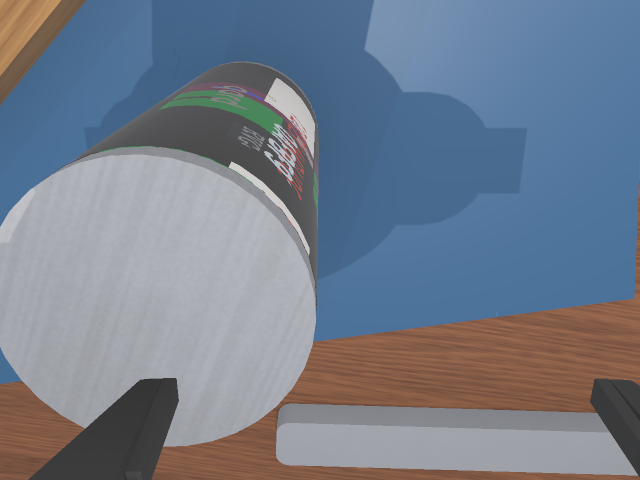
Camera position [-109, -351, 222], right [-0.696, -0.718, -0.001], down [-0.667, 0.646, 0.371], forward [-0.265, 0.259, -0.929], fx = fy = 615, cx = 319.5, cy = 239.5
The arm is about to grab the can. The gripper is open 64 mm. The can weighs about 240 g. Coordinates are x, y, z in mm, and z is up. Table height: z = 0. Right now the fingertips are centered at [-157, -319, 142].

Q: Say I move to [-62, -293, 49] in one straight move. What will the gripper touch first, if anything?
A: The can

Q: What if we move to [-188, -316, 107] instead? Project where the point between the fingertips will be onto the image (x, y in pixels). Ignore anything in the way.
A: [454, 389]

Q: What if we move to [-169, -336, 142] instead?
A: [524, 371]

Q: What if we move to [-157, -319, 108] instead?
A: [368, 291]

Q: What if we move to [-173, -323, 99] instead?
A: [429, 309]

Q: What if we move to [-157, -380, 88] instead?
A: [576, 67]

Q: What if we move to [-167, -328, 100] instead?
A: [428, 280]

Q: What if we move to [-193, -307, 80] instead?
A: [419, 360]

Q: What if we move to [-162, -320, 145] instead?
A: [417, 414]
